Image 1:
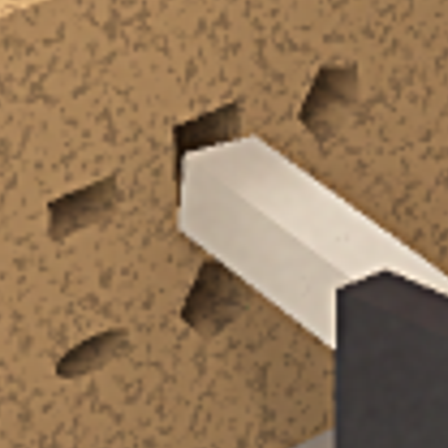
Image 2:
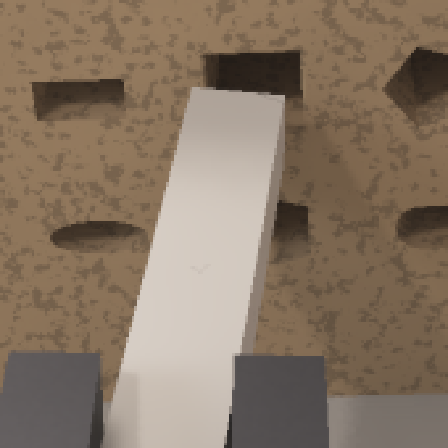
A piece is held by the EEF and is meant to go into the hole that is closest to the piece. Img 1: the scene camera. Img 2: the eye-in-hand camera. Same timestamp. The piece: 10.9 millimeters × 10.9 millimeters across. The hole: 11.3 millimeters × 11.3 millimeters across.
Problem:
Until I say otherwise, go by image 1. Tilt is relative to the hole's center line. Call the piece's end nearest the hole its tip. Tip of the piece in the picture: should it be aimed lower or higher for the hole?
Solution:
lower
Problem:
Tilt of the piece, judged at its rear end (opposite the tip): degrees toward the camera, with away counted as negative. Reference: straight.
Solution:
2°
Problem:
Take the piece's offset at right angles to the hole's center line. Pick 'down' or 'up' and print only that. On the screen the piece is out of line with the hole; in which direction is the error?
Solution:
down
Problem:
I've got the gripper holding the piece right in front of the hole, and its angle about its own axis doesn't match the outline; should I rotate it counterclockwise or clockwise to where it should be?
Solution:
Rotate it 5° counterclockwise.
